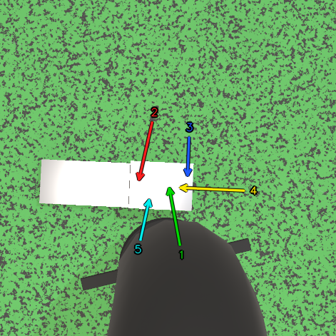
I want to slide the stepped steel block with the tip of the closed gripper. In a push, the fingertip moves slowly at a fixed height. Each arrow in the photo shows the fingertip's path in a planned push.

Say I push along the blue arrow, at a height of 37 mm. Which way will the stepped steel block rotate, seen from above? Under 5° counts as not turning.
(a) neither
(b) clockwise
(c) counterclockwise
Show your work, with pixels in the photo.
The push goes from (189, 137) to (187, 175).
In the photo, it goes mostly down.
The center of mass is at (137, 185).
The push's line passes right of the center of mass.
Pushing down, right of the center of mass, turns it clockwise.
Answer: b
